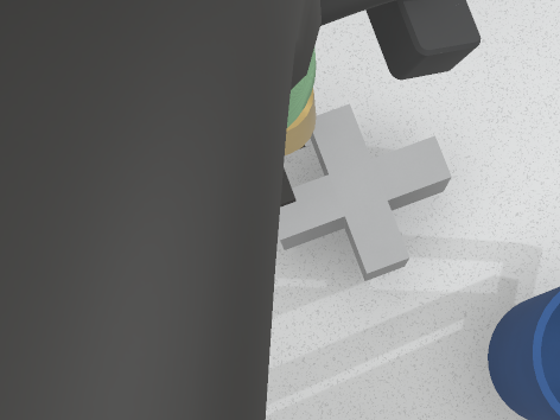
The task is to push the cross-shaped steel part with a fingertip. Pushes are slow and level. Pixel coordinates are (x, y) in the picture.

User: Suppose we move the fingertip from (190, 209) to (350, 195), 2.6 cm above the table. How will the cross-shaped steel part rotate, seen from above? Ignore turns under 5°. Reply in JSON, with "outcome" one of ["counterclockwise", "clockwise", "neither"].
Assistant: {"outcome": "neither"}
